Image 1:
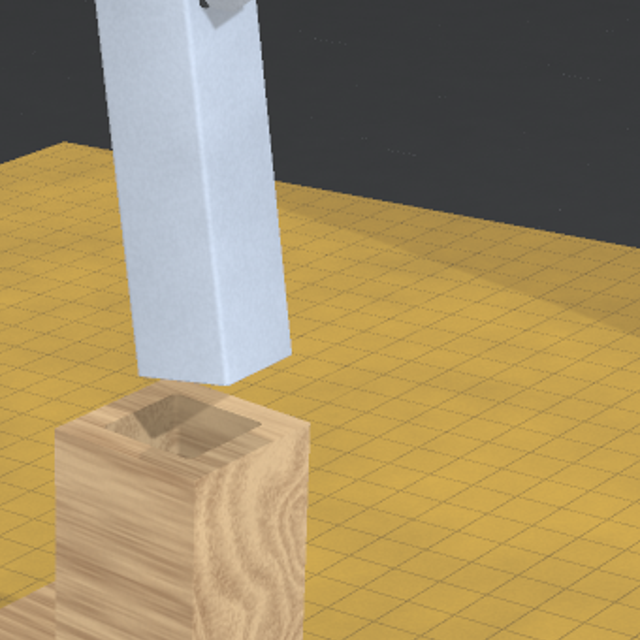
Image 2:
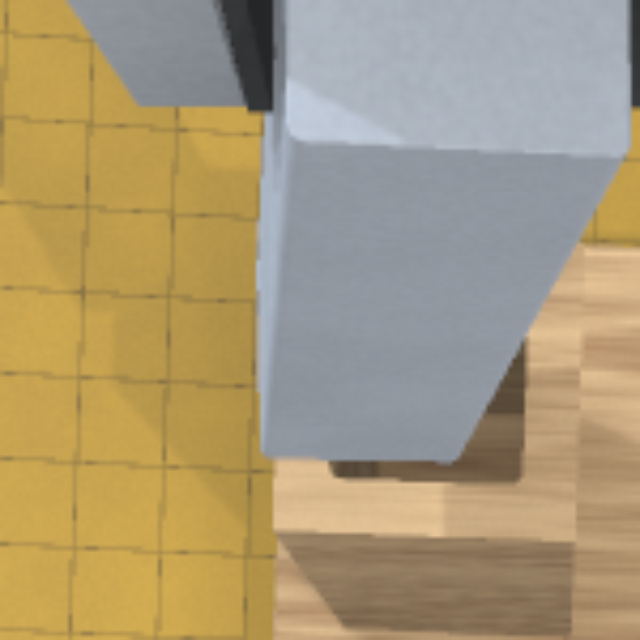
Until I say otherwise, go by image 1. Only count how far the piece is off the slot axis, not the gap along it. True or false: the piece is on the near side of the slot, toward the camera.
True
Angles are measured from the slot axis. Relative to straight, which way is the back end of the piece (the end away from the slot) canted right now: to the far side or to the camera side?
Far side
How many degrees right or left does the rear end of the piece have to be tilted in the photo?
7° right.
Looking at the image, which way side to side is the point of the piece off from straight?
Right
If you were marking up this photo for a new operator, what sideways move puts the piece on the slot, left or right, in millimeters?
Left, 5.7 mm
